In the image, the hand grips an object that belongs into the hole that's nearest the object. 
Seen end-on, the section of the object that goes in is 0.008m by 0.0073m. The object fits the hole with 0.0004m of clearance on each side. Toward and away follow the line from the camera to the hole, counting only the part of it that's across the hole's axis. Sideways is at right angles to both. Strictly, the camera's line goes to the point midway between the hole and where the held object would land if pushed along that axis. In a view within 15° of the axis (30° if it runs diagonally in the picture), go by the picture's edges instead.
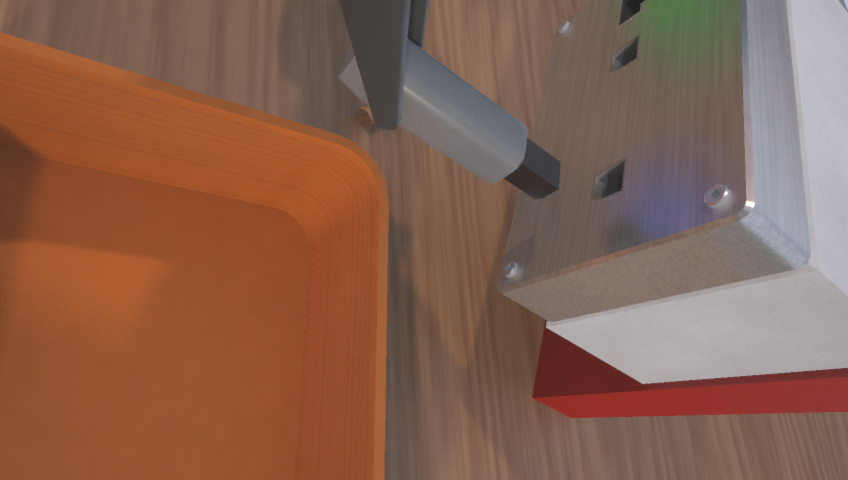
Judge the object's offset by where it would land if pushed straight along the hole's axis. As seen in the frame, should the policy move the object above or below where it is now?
Above
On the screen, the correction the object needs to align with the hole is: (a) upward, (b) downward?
(a) upward
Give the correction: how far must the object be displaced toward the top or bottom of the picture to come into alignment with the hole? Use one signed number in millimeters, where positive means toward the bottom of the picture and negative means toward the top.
-8.3 mm
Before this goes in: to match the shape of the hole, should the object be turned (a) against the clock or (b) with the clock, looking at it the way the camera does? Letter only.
b
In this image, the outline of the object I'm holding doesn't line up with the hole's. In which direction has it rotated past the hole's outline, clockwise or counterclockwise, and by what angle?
Counterclockwise, 6°.
